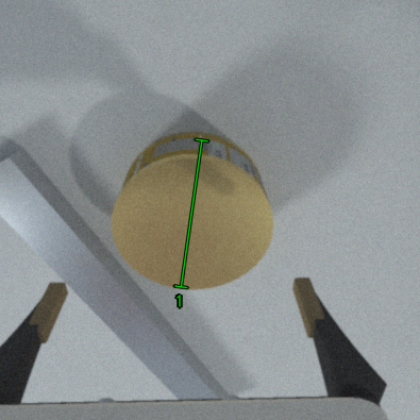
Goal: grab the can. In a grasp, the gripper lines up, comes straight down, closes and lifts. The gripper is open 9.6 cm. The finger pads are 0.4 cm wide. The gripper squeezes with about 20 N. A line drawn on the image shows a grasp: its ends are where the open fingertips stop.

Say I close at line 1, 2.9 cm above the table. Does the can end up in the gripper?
Yes
